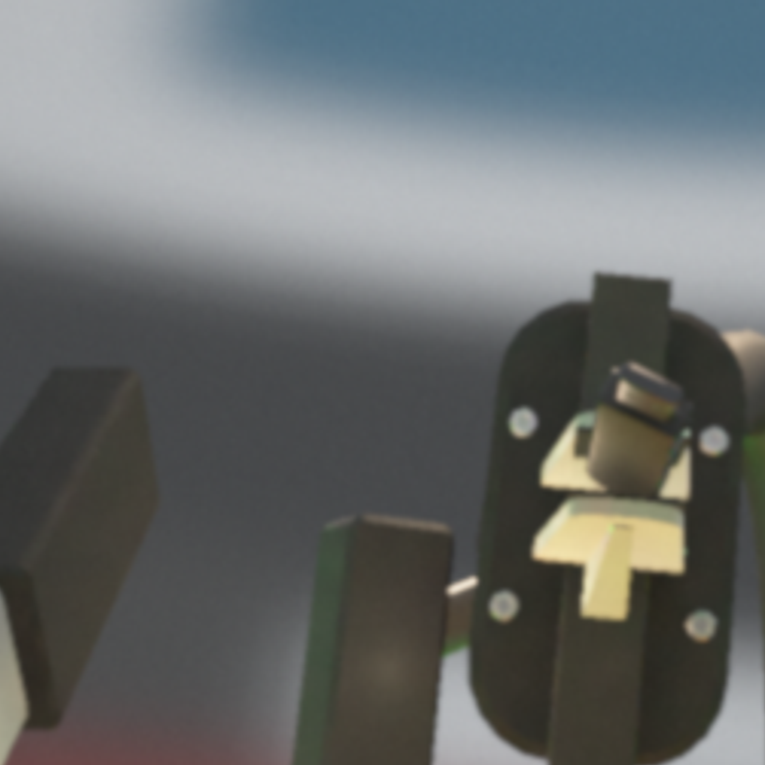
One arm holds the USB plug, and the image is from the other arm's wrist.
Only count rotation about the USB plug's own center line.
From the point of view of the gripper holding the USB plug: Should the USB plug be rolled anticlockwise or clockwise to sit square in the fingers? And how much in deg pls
22° clockwise
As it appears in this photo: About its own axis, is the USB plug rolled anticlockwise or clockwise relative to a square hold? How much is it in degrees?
22° clockwise
